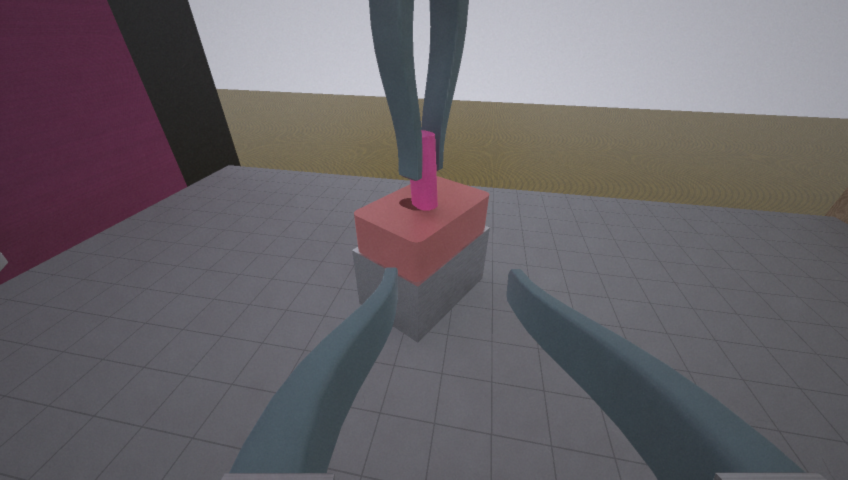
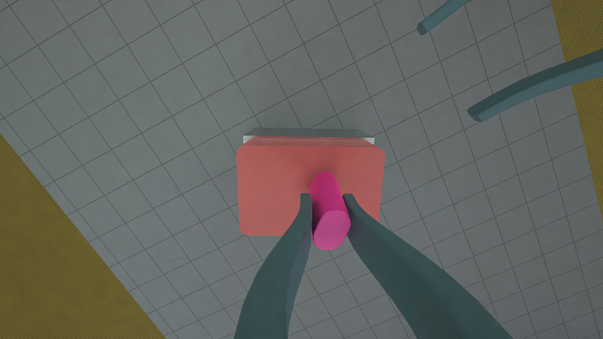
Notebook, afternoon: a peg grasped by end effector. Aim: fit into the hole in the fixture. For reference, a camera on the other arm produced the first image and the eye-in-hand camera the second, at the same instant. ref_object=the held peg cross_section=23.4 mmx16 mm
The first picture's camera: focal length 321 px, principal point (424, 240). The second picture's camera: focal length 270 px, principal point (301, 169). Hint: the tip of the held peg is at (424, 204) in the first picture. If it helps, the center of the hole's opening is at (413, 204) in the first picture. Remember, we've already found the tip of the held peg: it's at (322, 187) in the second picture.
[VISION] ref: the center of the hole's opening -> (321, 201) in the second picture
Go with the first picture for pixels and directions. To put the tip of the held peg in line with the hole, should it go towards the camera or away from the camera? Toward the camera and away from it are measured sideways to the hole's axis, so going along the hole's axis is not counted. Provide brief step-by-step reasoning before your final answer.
The first picture: tip at (424, 204), hole at (413, 204)
The second picture: tip at (322, 187), hole at (321, 201)
Let g be the gap along the axis, d the offset away from the first picture's camera, and s the offset to the right in the first picture
s ≈ 9.0 mm
In the first picture it looks -0.5 mm out along the axis: 0.89 g + 0.46 d - 0.01 s = -0.5
In the second picture it looks 2.7 mm across the axis (right is positive): -0.91 d - 0.41 s = 2.7
Solving: g = 3.2 mm, d = -7.0 mm
So: away
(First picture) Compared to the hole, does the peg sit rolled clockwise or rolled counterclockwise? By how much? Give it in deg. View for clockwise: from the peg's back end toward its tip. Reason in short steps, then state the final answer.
Across its tip, its midline runs from (416, 207) to (432, 202)
Matched to the hole, that would run from (418, 208) to (430, 201)
So it's rolled about 21° clockwise
So: clockwise, 21 degrees
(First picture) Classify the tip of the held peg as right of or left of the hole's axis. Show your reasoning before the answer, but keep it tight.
Tip at (424, 204), hole at (413, 204)
Gap along the axis ≈ 3.1 mm
Pushed straight in, it lands at (424, 208)
Its miss has a component of 11.5 px right
Scale that way ≈ 1.28 px/mm
Offset = 11.5 / 1.28 = 9.0 mm
So: right
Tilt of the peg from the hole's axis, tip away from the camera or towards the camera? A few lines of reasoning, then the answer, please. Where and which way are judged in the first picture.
If it were straight, the peg would be seen about 63° from end-on
It's seen about 66° from end-on
Its back end leans 66 - 63 = 3° away from the camera, so its tip points towards the camera
So: towards
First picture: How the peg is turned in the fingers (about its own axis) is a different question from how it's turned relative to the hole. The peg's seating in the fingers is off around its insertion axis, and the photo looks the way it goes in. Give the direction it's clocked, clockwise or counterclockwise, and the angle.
clockwise, 21°
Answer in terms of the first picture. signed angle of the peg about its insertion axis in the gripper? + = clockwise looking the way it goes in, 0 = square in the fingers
+21°
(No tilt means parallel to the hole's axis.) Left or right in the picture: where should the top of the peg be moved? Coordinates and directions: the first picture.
Right
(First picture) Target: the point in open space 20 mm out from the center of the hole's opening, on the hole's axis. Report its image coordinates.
(412, 180)
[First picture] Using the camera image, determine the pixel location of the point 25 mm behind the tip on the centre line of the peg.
(422, 173)
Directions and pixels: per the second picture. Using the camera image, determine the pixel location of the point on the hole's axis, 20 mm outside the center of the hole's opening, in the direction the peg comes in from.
(324, 213)
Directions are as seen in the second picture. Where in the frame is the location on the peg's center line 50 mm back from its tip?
(331, 227)
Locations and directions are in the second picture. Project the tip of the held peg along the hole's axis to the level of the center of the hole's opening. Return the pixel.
(321, 185)
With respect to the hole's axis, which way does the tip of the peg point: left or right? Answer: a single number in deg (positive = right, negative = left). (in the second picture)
2
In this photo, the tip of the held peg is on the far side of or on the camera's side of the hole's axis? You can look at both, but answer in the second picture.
camera's side
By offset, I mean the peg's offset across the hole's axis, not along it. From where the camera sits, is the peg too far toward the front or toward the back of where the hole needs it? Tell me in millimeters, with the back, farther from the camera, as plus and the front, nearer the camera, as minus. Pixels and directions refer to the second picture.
-11.0 mm
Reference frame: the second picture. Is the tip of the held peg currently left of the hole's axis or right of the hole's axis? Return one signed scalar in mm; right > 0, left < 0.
2.9
